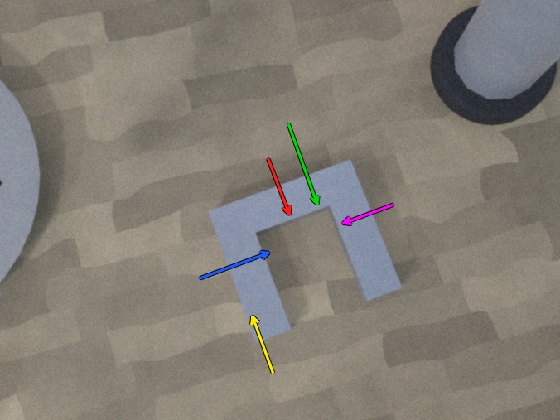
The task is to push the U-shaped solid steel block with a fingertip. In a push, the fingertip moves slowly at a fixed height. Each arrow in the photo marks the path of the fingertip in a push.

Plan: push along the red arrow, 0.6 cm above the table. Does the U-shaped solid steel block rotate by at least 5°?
No
